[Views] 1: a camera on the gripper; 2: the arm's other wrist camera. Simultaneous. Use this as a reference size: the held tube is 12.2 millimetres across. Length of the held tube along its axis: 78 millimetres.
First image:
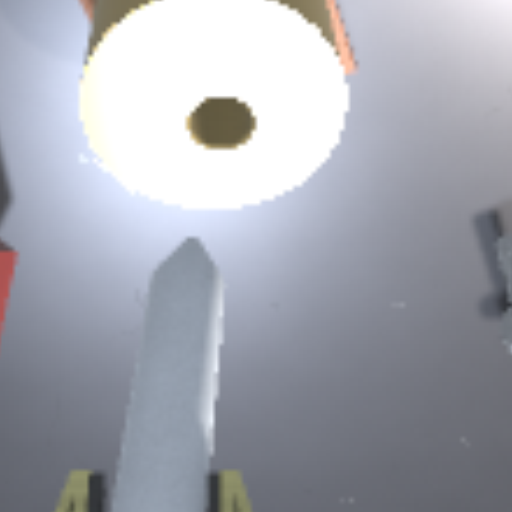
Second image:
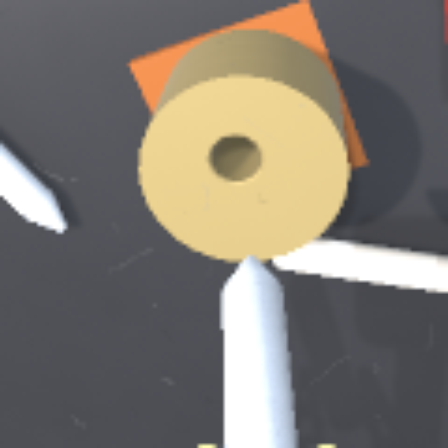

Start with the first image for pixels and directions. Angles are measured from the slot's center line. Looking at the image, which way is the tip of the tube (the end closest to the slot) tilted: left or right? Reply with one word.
right
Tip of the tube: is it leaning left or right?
Right.
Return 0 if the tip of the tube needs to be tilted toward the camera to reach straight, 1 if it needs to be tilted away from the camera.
0
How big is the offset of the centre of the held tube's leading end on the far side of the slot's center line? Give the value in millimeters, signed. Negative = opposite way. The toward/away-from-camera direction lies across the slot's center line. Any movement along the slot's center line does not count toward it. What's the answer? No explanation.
-4
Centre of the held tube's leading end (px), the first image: (192, 244)
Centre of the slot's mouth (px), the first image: (221, 124)
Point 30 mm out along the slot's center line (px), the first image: (224, 220)
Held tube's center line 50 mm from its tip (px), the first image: (163, 469)
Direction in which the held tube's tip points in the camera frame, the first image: [0.07, -0.58, 0.81]
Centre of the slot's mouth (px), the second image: (236, 159)
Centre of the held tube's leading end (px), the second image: (251, 261)
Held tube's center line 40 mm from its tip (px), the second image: (258, 398)
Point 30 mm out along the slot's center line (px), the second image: (227, 219)
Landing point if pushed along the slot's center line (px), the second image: (259, 174)
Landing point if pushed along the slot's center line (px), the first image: (193, 107)
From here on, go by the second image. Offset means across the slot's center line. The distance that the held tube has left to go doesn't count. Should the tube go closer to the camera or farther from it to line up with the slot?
Closer
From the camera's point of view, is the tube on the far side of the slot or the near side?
The far side
